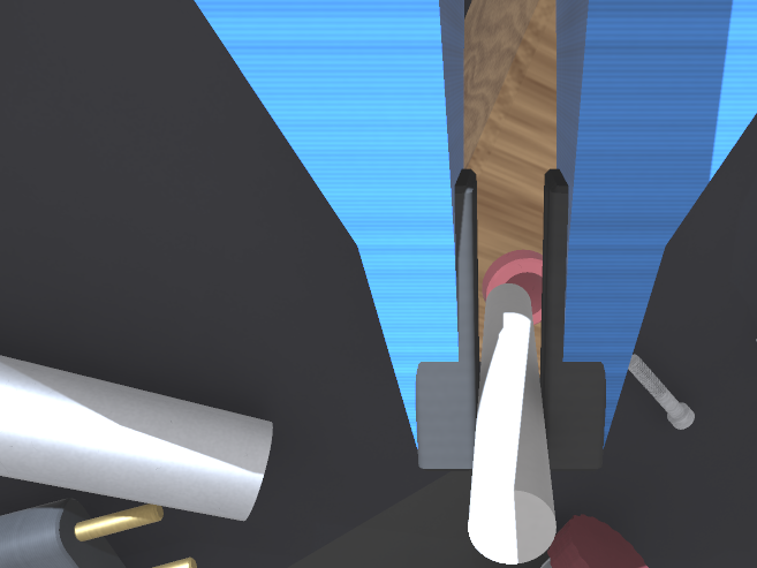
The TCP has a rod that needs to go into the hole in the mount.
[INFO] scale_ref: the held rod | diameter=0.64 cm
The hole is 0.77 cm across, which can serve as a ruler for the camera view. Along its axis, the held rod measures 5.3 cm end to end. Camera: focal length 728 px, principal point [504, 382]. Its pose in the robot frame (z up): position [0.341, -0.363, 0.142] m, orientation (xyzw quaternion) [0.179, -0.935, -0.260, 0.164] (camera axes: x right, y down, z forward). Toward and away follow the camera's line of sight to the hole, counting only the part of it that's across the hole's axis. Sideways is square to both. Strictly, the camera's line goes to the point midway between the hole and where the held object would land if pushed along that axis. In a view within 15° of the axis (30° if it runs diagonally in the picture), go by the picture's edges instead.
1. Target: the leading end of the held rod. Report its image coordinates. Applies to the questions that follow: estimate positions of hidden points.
[508, 305]

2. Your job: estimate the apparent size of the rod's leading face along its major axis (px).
46

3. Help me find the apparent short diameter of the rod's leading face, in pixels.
43

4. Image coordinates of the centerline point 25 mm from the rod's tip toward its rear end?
[509, 375]

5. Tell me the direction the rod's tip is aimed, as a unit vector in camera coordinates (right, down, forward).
[0.00, -0.40, 0.92]

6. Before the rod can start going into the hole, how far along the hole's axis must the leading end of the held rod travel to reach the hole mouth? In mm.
10 mm

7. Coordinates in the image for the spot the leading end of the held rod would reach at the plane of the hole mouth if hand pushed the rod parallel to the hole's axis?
[494, 276]

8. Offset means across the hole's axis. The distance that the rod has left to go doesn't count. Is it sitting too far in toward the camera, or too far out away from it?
Too far in toward the camera

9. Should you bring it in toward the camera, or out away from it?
Out away from it

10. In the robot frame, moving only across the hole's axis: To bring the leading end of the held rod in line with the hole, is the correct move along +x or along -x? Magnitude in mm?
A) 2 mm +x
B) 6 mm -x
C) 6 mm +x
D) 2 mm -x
B

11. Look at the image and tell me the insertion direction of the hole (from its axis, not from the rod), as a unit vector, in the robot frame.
[0.00, 0.00, -1.00]

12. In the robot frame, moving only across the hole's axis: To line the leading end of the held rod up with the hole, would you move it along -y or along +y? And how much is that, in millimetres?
1 mm +y

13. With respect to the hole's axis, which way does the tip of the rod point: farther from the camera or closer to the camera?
Farther

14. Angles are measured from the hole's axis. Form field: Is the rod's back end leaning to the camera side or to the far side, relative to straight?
The back end leans 15° to the camera side.

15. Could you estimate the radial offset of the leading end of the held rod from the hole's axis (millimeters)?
6
